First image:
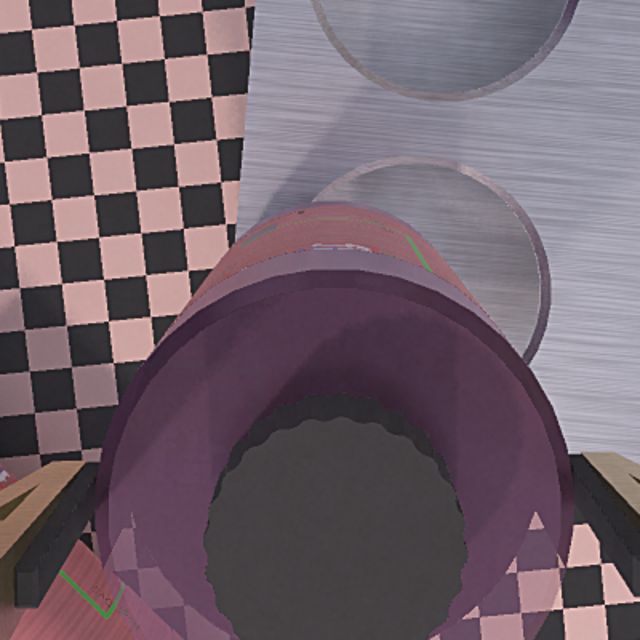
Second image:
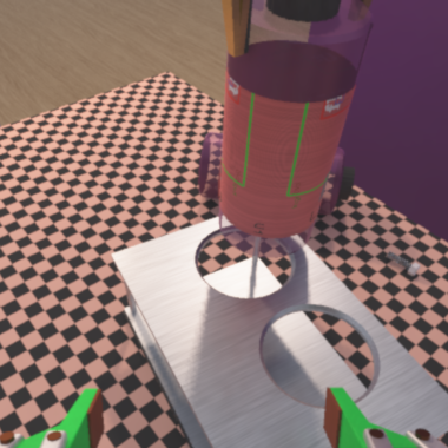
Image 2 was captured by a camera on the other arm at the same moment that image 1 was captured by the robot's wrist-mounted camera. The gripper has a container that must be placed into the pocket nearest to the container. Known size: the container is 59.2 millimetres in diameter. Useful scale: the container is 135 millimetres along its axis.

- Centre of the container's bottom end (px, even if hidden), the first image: [332, 332]
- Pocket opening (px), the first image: [413, 292]
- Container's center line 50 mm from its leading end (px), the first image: [332, 381]
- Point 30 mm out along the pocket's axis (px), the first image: [422, 317]
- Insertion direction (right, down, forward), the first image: [0.01, -0.06, 1.00]
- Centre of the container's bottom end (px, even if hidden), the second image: [264, 225]
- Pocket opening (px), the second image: [244, 258]
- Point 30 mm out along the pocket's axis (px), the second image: [248, 223]
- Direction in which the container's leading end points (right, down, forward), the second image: [-0.03, 0.61, 0.79]
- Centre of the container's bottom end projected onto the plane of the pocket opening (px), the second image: [262, 241]
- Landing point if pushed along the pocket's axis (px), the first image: [332, 318]
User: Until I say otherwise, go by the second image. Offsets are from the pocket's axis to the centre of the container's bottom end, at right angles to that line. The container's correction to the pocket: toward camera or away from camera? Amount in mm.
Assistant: Toward camera, 17.5 mm.
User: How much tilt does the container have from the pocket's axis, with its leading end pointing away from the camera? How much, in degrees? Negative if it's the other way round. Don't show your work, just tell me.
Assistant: 1.8
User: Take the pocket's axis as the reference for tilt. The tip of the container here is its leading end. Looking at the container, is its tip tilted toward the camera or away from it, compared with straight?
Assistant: away
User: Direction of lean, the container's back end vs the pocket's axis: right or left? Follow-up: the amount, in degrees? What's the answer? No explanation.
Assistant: Right, 0.7°
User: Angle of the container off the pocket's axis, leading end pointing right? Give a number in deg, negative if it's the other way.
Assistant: -0.7
